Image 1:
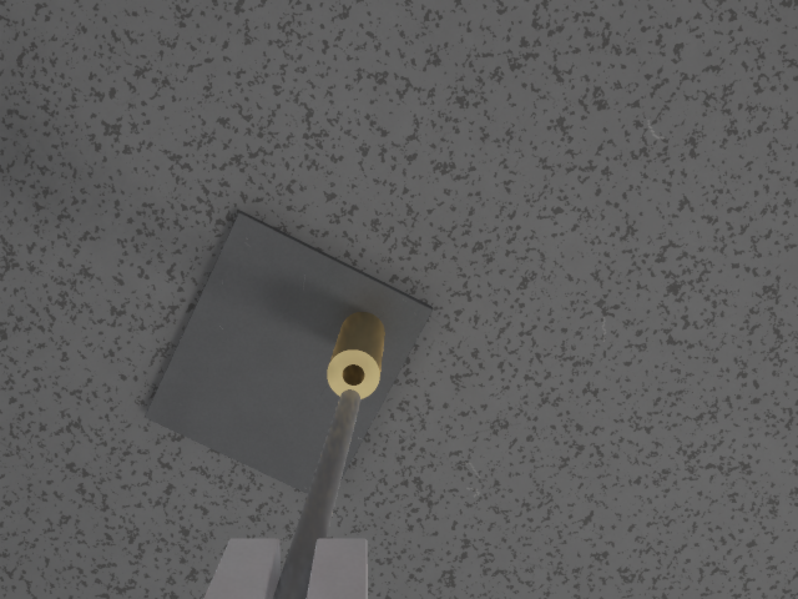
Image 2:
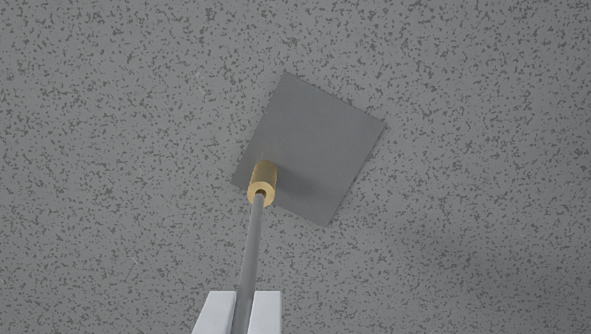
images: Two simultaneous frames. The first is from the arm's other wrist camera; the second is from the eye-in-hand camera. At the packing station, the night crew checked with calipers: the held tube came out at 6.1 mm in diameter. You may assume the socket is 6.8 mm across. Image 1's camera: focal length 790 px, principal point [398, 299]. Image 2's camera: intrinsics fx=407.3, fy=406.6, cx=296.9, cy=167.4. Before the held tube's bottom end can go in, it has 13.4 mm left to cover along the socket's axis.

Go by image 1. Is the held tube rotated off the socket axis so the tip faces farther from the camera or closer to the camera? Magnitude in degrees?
Farther, 2°
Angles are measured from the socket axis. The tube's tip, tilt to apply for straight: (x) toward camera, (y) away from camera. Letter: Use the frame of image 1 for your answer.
x
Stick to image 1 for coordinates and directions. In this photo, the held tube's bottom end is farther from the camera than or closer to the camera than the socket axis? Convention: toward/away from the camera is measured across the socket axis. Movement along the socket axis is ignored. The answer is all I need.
Farther
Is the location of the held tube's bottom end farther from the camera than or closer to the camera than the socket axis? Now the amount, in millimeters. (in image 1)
Farther, 2.7 mm
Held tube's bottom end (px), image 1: [350, 399]
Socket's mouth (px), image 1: [353, 375]
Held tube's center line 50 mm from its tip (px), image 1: [328, 472]
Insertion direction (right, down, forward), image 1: [0.02, -0.24, 0.97]
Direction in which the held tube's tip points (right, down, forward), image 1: [0.03, -0.21, 0.98]
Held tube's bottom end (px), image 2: [259, 198]
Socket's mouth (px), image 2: [260, 194]
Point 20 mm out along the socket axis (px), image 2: [258, 207]
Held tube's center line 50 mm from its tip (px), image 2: [252, 243]
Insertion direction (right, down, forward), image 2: [-0.02, -0.29, 0.96]
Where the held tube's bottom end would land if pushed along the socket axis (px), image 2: [260, 190]
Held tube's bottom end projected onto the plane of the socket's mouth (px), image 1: [353, 383]
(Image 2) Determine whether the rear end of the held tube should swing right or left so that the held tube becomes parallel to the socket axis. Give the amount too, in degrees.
Left, 1°
